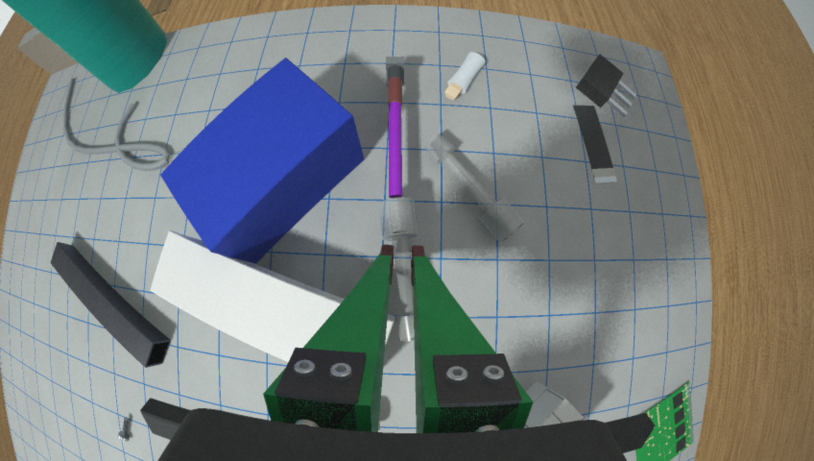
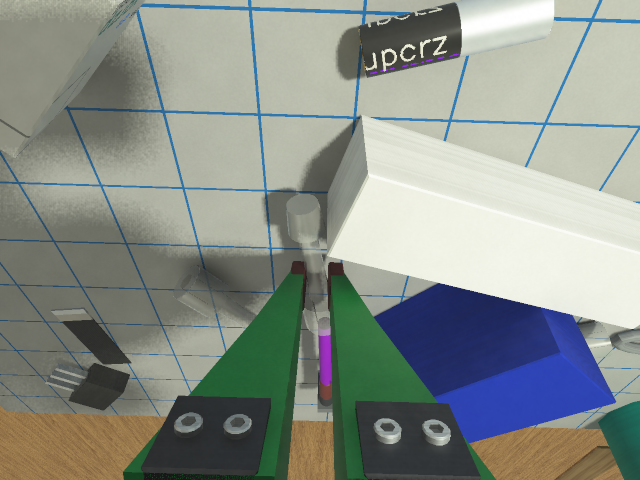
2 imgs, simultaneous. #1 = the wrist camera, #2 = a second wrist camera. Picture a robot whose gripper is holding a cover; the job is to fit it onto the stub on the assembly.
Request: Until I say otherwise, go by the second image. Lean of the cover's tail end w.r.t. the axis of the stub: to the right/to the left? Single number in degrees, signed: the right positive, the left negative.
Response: -5.8

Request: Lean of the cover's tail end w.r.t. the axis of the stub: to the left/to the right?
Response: left

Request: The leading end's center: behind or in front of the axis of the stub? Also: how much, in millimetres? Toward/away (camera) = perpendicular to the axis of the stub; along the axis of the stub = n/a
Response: 0.2 mm behind
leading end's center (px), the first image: (396, 202)
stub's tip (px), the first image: (395, 196)
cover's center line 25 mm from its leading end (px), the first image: (401, 249)
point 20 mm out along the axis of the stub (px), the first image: (396, 234)
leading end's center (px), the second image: (324, 319)
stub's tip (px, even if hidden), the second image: (325, 323)
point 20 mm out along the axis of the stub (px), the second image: (324, 297)
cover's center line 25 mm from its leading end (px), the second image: (318, 285)
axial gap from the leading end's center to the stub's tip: 2.9 mm
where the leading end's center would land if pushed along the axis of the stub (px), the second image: (324, 322)
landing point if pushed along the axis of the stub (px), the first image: (396, 196)
